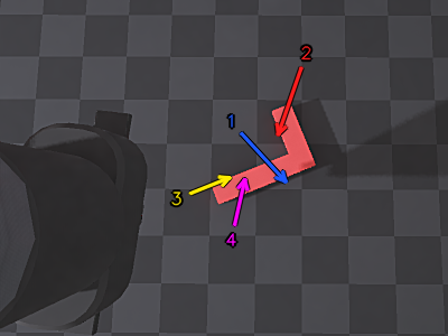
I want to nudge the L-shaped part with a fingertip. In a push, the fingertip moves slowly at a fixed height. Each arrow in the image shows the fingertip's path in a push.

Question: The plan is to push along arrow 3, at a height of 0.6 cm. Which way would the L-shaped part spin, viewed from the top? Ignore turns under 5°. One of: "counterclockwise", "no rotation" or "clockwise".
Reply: no rotation

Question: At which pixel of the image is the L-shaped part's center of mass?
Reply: (272, 160)

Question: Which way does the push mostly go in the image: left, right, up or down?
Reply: right

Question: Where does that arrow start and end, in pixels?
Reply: From (190, 193) to (229, 177)
